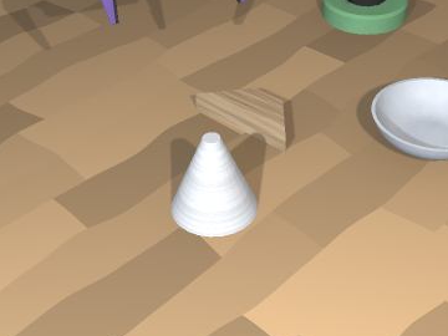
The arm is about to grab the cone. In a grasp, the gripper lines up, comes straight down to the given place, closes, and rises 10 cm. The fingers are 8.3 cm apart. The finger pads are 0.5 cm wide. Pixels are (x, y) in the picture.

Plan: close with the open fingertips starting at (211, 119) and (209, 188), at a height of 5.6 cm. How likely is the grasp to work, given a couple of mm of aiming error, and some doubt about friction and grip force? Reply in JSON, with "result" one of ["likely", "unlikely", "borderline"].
{"result": "likely"}
